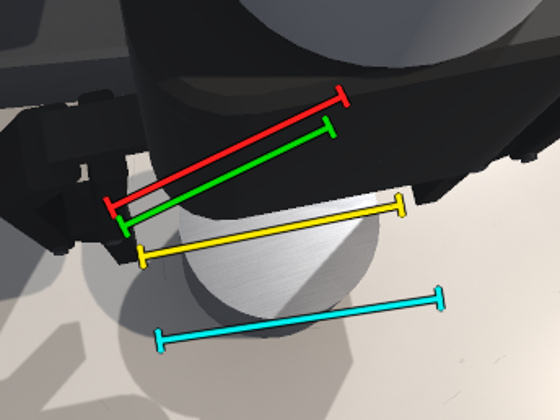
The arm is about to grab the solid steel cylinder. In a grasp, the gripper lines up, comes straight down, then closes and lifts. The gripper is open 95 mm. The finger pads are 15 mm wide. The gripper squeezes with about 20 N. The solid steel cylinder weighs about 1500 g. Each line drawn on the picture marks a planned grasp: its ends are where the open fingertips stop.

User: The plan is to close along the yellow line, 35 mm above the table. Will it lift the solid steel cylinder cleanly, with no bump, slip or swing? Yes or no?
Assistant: Yes
